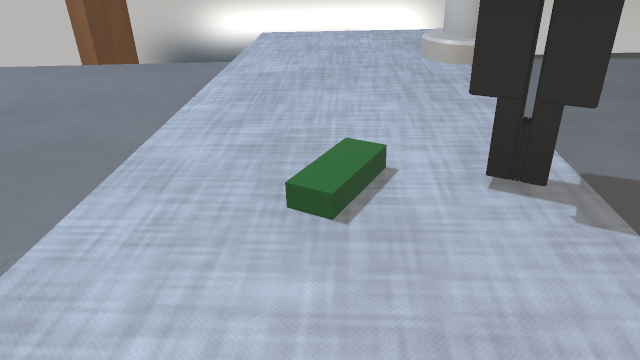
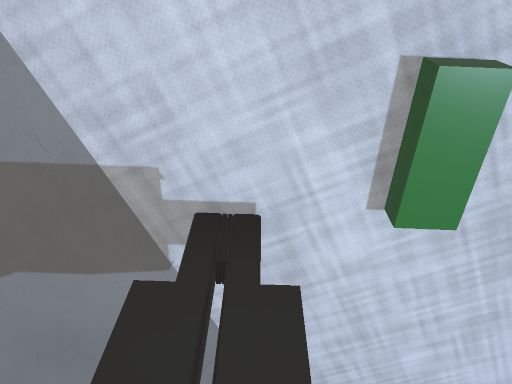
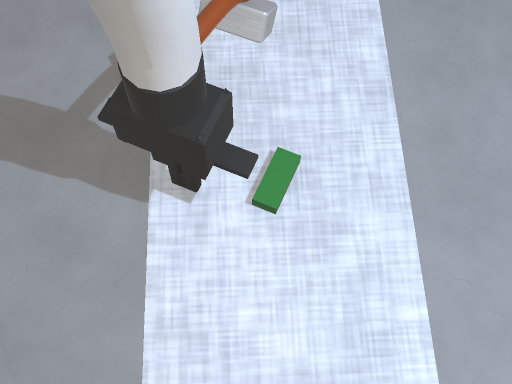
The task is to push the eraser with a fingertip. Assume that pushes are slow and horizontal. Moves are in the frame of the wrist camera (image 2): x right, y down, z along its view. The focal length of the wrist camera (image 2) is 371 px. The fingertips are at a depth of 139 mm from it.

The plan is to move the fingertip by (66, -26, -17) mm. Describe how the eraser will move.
It slides along with almost no turn.

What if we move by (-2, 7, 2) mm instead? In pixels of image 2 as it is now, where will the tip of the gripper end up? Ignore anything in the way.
(223, 241)
